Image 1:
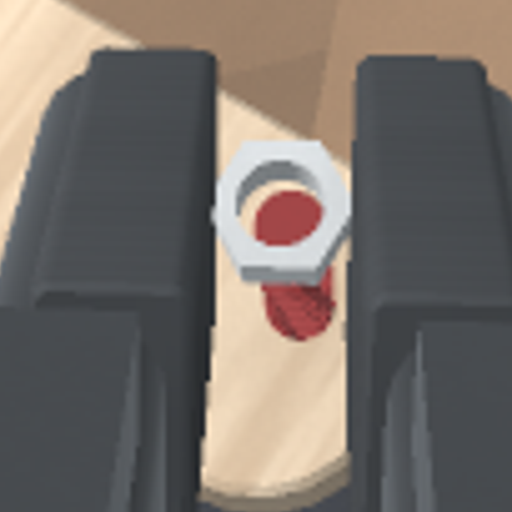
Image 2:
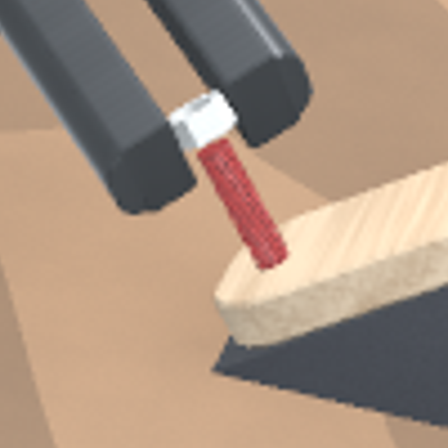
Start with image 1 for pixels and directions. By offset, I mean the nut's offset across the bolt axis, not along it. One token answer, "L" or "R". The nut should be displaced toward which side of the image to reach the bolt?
R
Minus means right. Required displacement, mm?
-1 mm
